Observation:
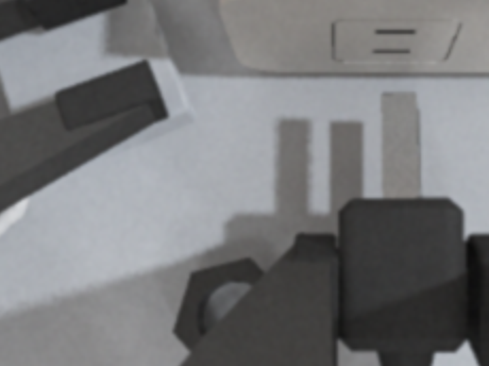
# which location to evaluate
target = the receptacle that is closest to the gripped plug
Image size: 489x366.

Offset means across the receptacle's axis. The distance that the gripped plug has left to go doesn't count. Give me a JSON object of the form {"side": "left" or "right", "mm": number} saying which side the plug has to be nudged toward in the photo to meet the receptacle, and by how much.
{"side": "left", "mm": 1}

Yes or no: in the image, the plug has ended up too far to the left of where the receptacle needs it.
No

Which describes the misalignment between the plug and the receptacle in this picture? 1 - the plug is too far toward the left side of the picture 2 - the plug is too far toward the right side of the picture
2

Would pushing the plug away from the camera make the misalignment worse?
Yes

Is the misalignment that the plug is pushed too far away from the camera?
Yes

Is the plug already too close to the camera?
No
